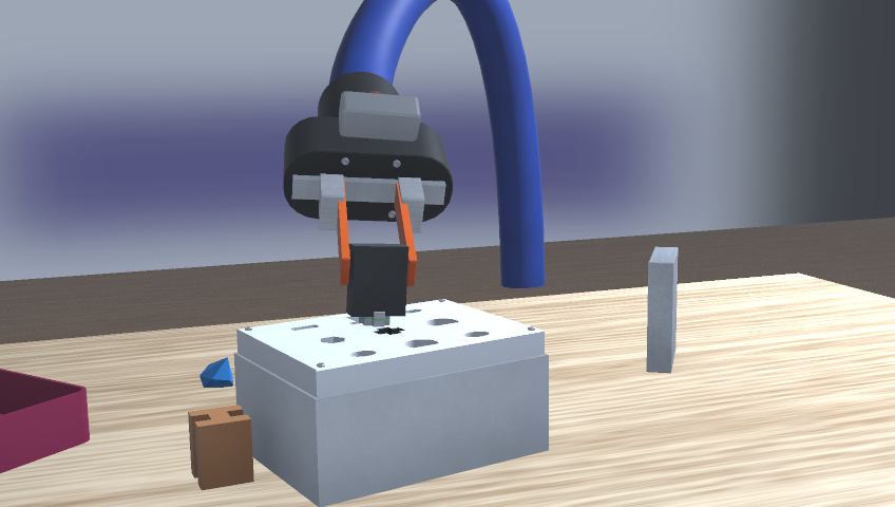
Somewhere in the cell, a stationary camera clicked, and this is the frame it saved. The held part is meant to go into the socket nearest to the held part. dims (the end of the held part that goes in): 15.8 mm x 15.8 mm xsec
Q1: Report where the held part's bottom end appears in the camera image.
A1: (375, 324)
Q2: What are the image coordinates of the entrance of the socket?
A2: (389, 330)
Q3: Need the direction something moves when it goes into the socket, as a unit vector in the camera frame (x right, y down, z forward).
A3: [0.01, 0.99, 0.17]
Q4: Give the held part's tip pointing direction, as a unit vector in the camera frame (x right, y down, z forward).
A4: [-0.05, 0.99, 0.13]
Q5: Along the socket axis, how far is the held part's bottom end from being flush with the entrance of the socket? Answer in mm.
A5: 2.1 mm
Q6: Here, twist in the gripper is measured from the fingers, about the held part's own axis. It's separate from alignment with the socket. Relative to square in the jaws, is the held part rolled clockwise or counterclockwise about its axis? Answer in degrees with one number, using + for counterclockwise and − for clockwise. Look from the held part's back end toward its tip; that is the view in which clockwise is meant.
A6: 11
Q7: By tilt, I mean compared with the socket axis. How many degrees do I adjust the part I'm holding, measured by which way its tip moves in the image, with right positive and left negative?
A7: 4°
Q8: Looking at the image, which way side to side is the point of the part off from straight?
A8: Left
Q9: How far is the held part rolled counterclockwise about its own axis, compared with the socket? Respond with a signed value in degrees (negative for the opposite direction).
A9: -12
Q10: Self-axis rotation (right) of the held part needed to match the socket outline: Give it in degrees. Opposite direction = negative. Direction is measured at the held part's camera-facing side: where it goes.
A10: 12
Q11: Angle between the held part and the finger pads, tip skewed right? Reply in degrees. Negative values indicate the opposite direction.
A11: 0
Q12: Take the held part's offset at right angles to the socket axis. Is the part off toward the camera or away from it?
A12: away
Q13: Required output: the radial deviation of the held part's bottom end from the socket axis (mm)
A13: 11.8 mm
